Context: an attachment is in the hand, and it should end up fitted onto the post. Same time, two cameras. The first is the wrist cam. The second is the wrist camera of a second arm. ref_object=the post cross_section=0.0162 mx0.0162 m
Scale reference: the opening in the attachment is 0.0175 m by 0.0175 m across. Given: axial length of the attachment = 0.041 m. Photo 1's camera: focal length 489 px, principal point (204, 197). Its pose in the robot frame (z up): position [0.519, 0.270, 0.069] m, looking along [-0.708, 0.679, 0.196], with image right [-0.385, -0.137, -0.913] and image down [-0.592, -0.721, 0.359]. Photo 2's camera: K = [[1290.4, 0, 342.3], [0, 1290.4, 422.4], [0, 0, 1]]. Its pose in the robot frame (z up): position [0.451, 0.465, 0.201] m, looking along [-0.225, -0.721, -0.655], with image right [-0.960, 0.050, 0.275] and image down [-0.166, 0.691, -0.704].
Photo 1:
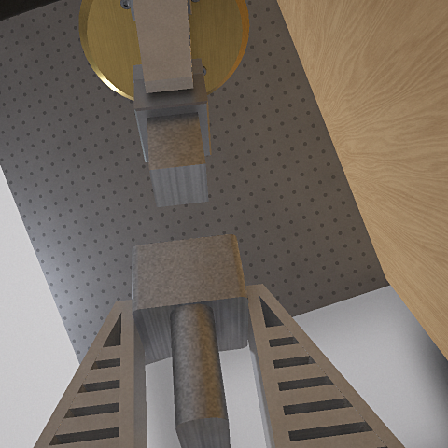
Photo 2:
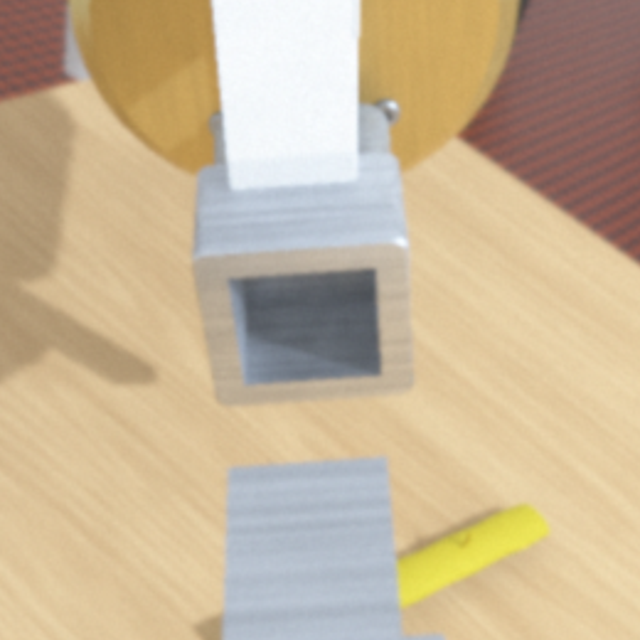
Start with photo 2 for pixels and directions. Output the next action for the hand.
It's lined up and straight, so guide it straight on.
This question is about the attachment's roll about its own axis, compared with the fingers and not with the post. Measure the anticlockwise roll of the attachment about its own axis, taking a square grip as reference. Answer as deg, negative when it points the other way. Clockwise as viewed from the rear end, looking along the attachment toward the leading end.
0
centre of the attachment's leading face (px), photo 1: (188, 268)
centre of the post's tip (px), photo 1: (180, 186)
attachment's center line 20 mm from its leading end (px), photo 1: (195, 341)
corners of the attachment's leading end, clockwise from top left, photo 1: (130, 244), (236, 232), (237, 288), (146, 299)
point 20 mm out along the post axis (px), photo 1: (185, 239)
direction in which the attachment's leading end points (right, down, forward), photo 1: [-0.10, -0.73, 0.67]
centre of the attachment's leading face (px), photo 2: (307, 329)
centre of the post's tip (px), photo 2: (313, 513)
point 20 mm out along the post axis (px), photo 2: (309, 382)
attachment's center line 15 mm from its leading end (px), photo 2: (305, 252)
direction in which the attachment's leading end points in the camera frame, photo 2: [0.04, 0.72, -0.70]
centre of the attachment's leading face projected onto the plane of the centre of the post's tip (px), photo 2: (313, 513)
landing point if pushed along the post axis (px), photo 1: (180, 186)
